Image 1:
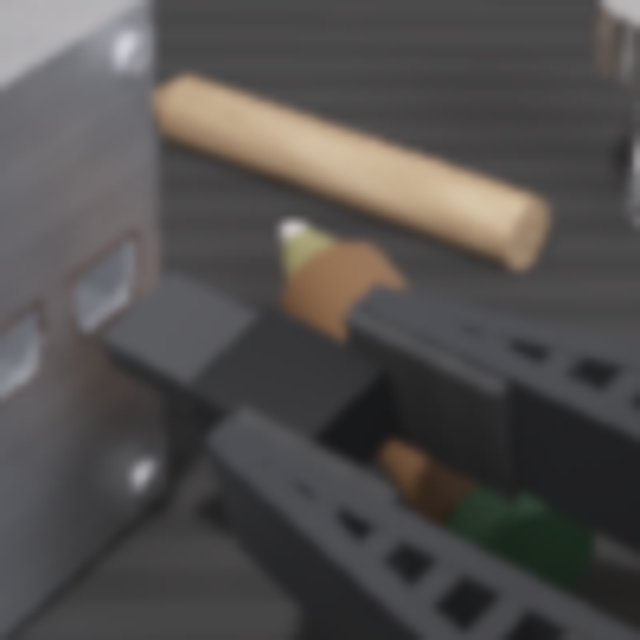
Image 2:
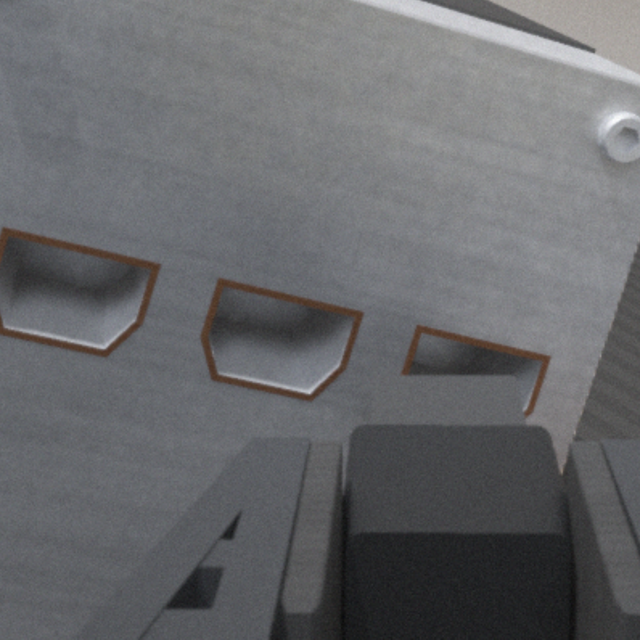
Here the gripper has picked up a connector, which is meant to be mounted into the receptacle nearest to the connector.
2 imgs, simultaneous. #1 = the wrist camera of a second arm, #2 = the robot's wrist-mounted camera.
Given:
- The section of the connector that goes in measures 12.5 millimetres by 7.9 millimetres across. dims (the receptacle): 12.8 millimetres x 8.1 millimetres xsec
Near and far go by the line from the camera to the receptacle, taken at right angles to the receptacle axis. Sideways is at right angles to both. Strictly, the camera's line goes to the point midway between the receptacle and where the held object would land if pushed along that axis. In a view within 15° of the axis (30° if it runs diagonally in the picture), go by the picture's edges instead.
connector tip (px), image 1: [143, 326]
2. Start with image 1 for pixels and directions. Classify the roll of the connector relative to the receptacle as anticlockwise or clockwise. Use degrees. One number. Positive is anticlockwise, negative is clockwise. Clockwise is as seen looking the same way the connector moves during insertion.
17
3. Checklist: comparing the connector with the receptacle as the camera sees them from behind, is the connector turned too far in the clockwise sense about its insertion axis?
No
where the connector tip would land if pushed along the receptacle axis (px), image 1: [81, 306]
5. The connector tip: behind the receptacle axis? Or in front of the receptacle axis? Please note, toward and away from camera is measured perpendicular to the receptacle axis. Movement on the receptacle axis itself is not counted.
in front
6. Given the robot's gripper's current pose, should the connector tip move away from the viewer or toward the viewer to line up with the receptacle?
away
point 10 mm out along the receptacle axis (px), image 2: [498, 431]
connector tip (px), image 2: [444, 417]
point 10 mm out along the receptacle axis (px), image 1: [174, 310]
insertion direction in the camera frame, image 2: [-0.23, -0.14, 0.96]
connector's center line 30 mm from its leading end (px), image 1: [331, 427]
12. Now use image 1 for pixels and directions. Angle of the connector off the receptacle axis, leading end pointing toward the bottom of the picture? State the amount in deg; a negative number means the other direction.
-8
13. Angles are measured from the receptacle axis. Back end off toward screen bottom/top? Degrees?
Toward screen bottom, 8°
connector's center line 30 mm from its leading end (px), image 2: [455, 586]
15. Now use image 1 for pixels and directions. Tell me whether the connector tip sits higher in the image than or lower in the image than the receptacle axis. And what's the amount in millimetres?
lower, 3.0 mm
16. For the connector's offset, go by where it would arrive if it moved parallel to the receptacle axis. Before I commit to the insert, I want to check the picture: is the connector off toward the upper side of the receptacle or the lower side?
It's off toward the lower side in the picture.
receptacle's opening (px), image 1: [104, 287]
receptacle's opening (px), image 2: [470, 386]
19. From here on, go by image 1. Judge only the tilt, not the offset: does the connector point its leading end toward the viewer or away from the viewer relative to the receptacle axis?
away
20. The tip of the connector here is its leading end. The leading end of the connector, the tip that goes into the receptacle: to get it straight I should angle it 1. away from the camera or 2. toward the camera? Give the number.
2
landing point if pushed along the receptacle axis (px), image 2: [422, 378]
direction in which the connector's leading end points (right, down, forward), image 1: [-0.73, -0.43, 0.52]
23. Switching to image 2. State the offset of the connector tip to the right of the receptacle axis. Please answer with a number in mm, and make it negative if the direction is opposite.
-3.4
